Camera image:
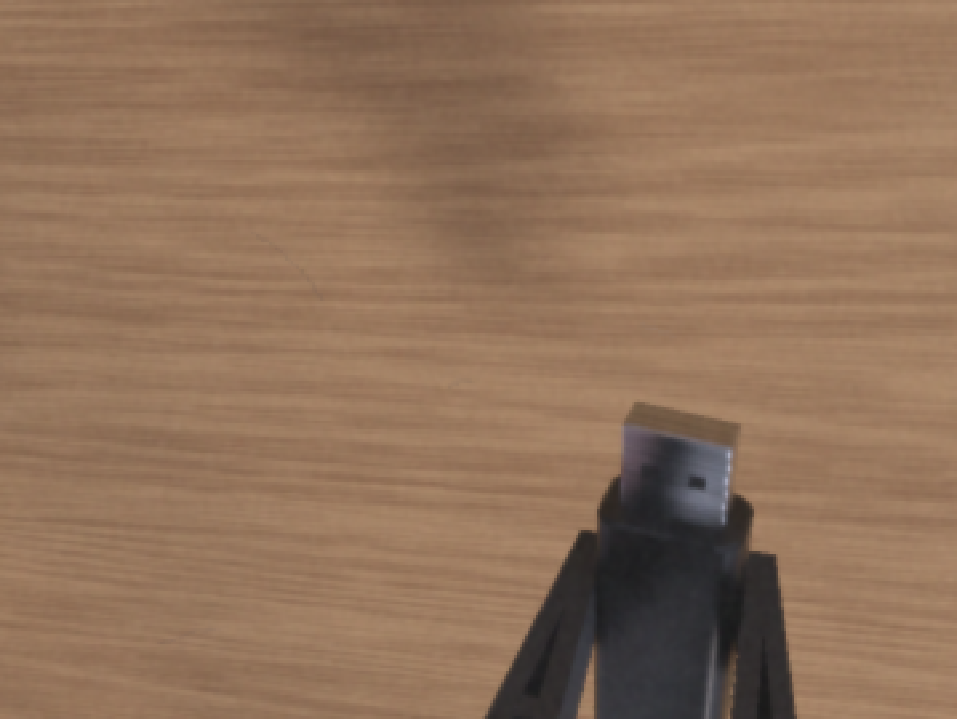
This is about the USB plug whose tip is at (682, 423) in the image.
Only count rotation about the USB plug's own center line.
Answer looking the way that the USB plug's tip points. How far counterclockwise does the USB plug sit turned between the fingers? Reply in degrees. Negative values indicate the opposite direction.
9
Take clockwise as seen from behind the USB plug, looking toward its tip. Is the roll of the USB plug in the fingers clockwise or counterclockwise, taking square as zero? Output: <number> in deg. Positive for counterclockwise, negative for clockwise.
9
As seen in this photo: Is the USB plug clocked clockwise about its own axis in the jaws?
Yes
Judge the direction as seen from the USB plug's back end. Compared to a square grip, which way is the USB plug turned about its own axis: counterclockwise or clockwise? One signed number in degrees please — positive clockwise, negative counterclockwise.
-9
